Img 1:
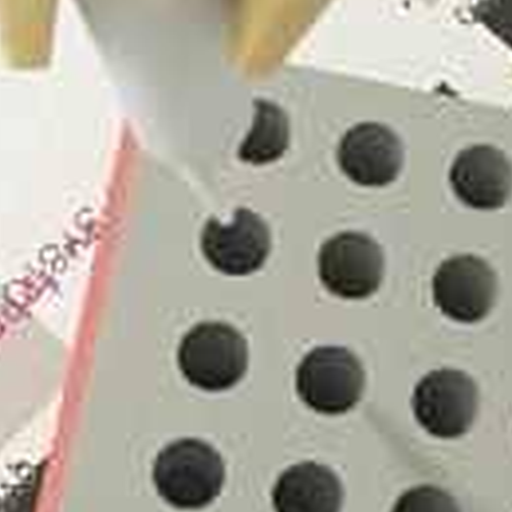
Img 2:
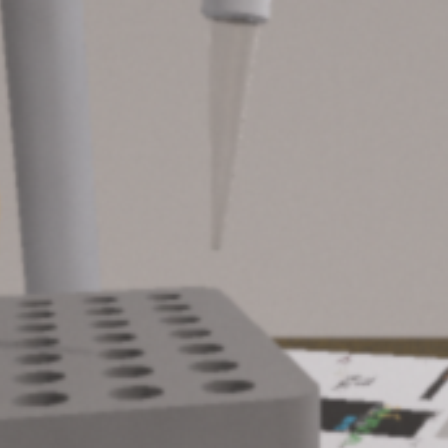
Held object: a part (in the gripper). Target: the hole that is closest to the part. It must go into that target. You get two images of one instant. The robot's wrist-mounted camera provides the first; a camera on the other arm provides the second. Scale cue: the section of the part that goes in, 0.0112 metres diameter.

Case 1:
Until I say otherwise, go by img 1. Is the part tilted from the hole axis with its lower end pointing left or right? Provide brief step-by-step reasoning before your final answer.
Lower end at (225, 217)
50 mm back along its center line: (191, 107)
If it were straight, that would be at (245, 105)
The difference has a component of 53.6 px left
At about 8.6 px/mm, that's 53.6 / 8.6 = 6.2 mm
Its top leans asin(6.2 / 50) = 7° that way, so its lower end points right
=> right
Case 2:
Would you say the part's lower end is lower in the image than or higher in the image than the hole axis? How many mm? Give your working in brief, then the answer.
Lower end at (225, 217), hole at (236, 241)
Gap along the axis ≈ 26.6 mm
Pushed straight in, it lands at (218, 259)
Its miss has a component of 17.8 px down in the image
Scale that way ≈ 5.87 px/mm
Offset = 17.8 / 5.87 = 3.0 mm
=> lower, 3.0 mm
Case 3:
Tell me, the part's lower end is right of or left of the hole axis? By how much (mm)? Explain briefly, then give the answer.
Lower end at (225, 217), hole at (236, 241)
Gap along the axis ≈ 26.6 mm
Pushed straight in, it lands at (218, 259)
Its miss has a component of 18.3 px left
Scale that way ≈ 6.02 px/mm
Offset = 18.3 / 6.02 = 3.0 mm
=> left, 3.0 mm
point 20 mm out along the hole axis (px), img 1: (243, 209)
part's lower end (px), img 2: (216, 248)
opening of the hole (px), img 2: (213, 366)
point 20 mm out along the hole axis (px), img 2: (209, 279)
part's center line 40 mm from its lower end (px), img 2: (230, 64)
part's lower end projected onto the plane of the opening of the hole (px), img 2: (220, 362)
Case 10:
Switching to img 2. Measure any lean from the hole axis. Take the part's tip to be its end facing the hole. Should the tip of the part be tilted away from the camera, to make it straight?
Yes
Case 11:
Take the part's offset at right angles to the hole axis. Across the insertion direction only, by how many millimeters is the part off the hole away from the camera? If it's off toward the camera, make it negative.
+3.9 mm
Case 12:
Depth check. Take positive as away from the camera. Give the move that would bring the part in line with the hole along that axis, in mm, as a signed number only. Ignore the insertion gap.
-3.9
